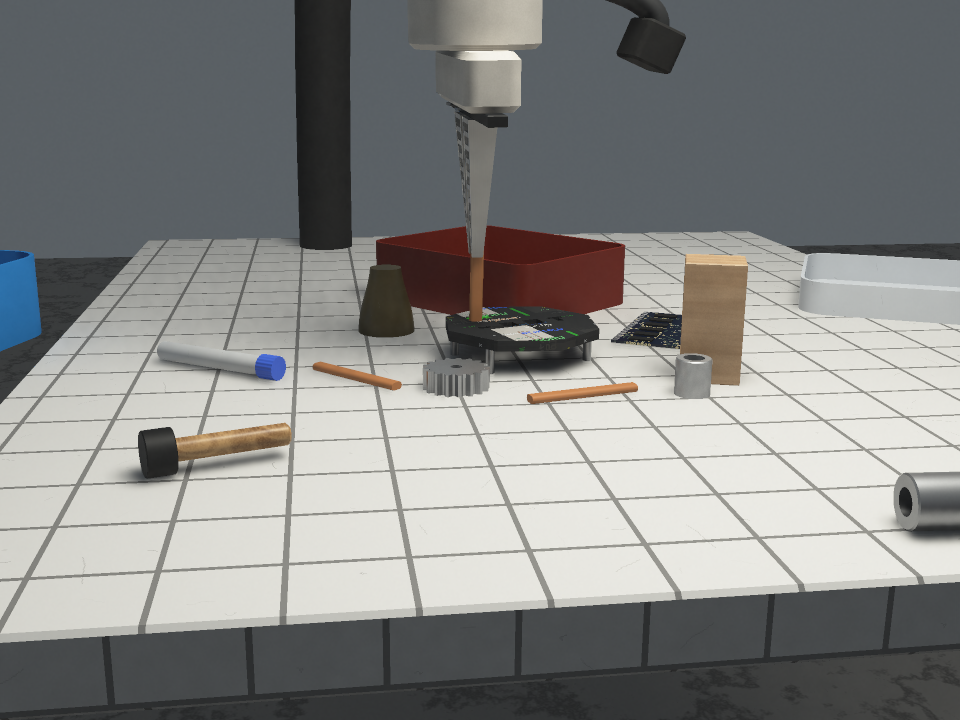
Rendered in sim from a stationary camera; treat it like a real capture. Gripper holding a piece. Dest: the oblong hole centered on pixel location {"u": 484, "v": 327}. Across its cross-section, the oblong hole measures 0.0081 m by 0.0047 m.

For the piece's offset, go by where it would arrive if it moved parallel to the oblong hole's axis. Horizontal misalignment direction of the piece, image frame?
left
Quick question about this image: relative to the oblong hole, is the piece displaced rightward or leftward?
It's displaced leftward.
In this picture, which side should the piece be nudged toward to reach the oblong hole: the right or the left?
It should be nudged toward the right.
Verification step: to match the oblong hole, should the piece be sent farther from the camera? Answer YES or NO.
NO
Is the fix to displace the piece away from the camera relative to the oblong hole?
No
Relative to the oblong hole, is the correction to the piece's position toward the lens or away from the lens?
Toward the lens
